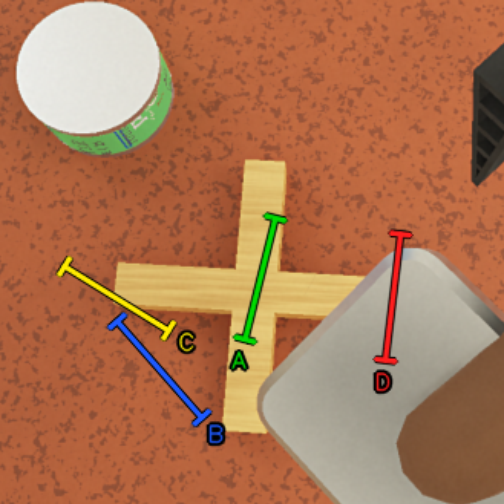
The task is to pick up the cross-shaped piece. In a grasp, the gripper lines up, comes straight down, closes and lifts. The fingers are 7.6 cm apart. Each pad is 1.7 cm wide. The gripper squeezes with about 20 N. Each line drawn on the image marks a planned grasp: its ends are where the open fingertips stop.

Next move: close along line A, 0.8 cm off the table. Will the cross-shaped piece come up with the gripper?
No.
